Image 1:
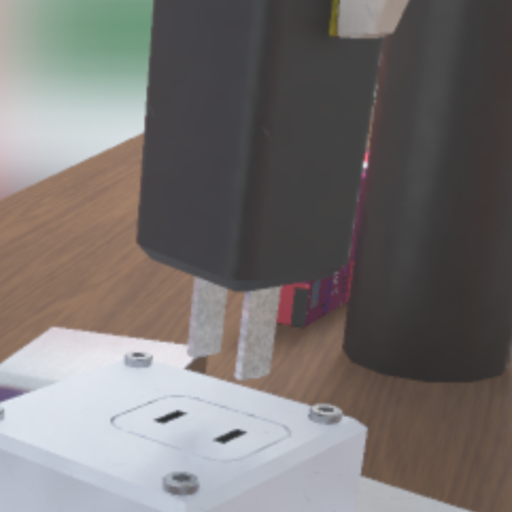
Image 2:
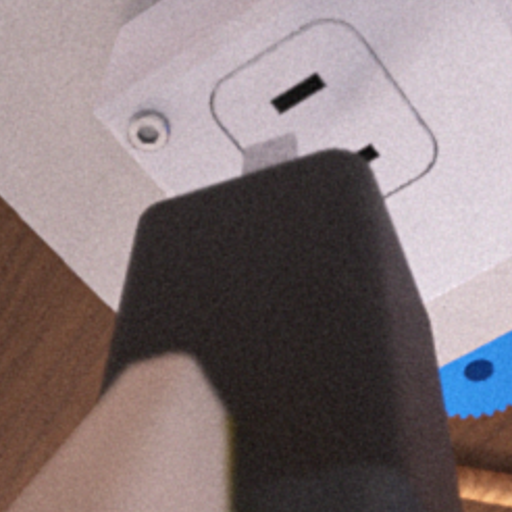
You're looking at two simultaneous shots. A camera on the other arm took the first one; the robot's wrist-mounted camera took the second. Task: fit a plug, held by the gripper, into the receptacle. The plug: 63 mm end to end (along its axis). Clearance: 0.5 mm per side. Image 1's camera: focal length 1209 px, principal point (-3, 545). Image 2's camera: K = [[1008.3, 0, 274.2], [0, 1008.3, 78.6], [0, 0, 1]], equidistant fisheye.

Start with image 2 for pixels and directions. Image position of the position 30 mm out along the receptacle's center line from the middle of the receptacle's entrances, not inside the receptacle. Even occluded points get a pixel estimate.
(338, 272)
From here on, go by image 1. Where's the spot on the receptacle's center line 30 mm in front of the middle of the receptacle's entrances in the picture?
(214, 253)
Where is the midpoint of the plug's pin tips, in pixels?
(227, 365)
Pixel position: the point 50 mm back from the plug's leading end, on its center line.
(262, 53)
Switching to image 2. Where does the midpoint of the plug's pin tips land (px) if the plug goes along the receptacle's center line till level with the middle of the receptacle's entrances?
(288, 143)
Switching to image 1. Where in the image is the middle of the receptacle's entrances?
(199, 426)
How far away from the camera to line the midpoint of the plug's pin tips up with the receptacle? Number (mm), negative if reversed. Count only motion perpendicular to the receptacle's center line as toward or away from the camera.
-4
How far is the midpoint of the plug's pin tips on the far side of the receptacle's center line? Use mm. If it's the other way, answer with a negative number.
+4
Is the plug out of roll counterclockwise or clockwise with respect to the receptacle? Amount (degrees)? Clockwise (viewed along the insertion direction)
Clockwise, 14°
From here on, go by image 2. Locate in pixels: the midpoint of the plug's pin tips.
(289, 185)
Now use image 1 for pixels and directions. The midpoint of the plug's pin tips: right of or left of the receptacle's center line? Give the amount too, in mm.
Right, 4 mm
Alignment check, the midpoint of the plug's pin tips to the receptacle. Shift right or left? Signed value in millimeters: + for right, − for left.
-4
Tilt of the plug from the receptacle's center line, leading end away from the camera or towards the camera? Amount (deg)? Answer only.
Away, 1°
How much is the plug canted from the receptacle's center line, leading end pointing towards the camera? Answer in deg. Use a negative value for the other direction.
-1
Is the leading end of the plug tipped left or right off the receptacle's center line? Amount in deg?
Left, 1°
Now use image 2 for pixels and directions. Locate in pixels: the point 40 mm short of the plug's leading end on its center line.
(289, 422)
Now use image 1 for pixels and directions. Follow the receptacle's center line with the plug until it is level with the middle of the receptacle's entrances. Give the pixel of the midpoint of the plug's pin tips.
(222, 420)
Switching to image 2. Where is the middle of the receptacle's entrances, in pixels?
(326, 129)
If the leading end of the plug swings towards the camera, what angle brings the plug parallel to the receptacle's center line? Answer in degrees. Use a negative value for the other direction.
+1
